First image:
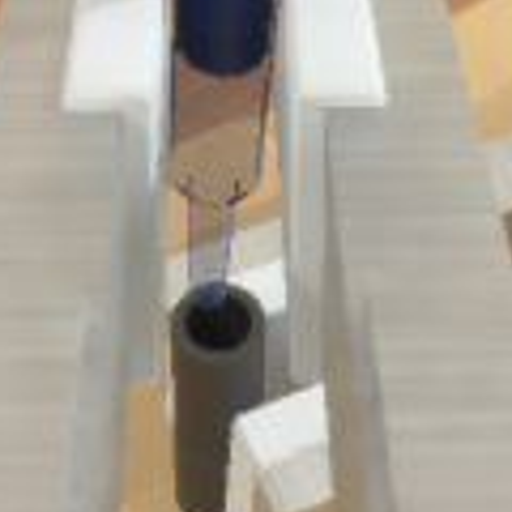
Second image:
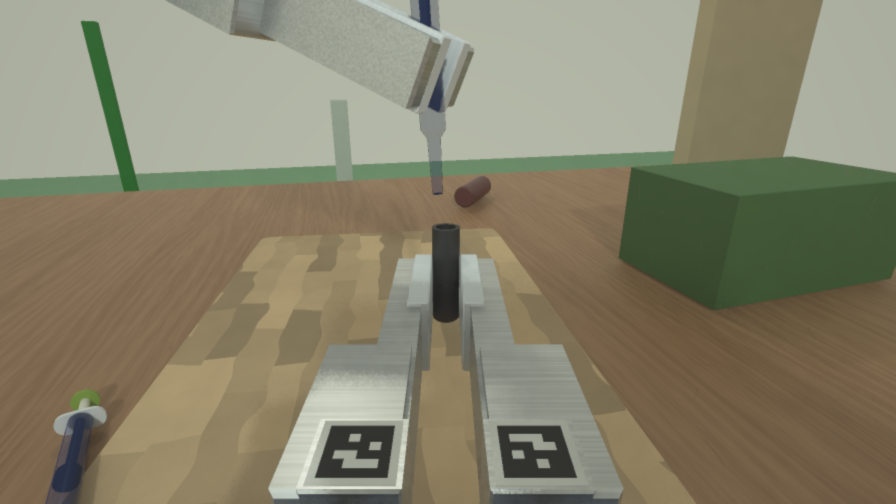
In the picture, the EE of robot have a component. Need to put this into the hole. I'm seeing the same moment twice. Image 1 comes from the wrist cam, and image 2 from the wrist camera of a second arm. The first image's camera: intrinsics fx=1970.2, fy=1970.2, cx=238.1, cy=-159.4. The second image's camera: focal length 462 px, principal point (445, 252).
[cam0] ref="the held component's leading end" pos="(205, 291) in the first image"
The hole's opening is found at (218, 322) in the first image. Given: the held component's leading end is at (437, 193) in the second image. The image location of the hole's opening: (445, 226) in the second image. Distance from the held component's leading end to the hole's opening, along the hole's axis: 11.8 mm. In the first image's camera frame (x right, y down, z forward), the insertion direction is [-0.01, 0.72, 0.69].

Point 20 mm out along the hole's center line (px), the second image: (445, 172)
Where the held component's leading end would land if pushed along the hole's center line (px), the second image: (437, 224)
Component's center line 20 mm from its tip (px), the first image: (213, 182)
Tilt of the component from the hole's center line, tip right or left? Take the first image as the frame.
Left
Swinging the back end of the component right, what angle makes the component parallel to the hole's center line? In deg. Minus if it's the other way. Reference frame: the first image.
-2
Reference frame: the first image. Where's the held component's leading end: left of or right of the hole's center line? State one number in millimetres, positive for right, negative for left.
-1.3
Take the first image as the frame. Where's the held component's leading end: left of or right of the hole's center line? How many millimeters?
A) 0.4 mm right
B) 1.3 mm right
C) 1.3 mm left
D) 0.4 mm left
C
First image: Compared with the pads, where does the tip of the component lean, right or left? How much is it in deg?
3° left
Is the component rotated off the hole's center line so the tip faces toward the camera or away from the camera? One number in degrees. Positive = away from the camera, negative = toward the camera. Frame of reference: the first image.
3
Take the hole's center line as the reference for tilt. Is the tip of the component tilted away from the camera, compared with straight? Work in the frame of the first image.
Yes
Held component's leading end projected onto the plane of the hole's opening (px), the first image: (205, 354)
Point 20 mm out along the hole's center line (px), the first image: (219, 212)
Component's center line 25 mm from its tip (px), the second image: (432, 122)
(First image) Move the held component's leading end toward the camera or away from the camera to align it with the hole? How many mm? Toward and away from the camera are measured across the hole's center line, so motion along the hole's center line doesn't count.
3.9 mm away
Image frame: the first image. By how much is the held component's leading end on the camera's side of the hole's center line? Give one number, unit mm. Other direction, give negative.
3.9
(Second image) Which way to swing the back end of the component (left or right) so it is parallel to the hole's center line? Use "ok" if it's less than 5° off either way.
ok
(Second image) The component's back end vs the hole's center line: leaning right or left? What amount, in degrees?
4° left
